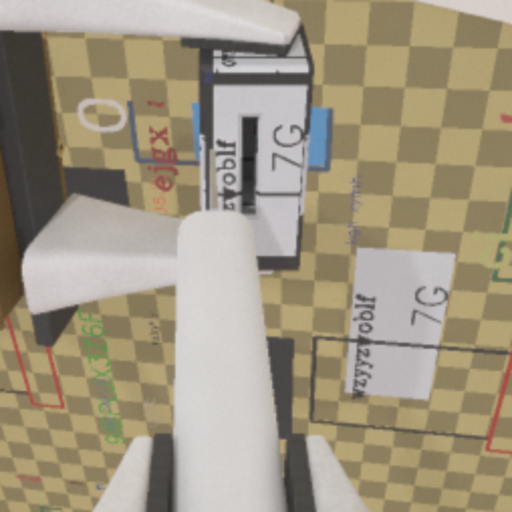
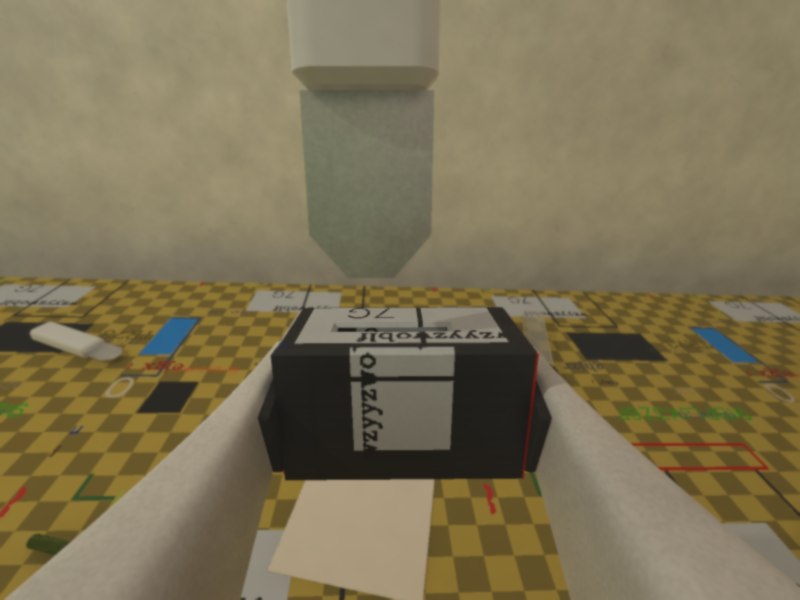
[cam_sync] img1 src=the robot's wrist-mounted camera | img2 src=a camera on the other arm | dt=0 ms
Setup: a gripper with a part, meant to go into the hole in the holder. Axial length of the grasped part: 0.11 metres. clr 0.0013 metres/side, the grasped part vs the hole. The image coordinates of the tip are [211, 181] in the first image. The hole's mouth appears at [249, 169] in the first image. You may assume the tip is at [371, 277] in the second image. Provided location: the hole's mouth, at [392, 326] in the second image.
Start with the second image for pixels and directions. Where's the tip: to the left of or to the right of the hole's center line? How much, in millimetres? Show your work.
Tip at [371, 277], hole at [392, 326]
Gap along the axis ≈ 13.6 mm
Pushed straight in, it lands at [373, 343]
Its miss has a component of 19.6 px to the left
Scale that way ≈ 4.79 px/mm
Offset = 19.6 / 4.79 = 4.1 mm
So: Left, 4.1 mm
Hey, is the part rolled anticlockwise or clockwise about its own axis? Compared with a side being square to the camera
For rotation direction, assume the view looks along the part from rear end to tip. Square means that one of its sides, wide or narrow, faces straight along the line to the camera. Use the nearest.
Clockwise
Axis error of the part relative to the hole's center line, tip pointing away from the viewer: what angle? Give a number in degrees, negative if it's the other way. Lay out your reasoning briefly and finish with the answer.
Tip at [371, 277]
30 mm back along its center line: [367, 101]
If it were straight, that would be at [367, 100]
The difference has a component of 0.8 px away from the viewer
At about 1.01 px/mm, that's 0.8 / 1.01 = 0.8 mm
Its rear end leans asin(0.8 / 30) = 2° that way, so its tip points toward the viewer
So: -2
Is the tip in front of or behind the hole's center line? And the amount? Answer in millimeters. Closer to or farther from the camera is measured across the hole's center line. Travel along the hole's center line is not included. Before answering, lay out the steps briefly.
The second image: tip at [371, 277], hole at [392, 326]
The first image: tip at [211, 181], hole at [249, 169]
Let g be the gap along the axis, d the offset away from the second image's camera, and s the offset to the right in the second image
s ≈ -4.1 mm
In the second image it looks 9.3 mm out along the axis: 0.92 g + 0.39 d + 0.01 s = 9.3
In the first image it looks -8.2 mm across the axis (right is positive): 1.0 d - 0.05 s = -8.2
Solving: g = 13.7 mm, d = -8.4 mm
So: In front, 8.4 mm
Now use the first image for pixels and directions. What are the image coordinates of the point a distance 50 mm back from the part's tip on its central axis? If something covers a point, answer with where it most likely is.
[218, 321]
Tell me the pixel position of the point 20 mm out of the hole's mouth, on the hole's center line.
[252, 212]
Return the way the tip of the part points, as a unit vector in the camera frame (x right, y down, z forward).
[-0.04, -0.64, 0.77]
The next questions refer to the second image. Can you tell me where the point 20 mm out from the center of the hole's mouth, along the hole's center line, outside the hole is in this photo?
[391, 235]
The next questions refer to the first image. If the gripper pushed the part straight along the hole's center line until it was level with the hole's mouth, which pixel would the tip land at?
[212, 154]
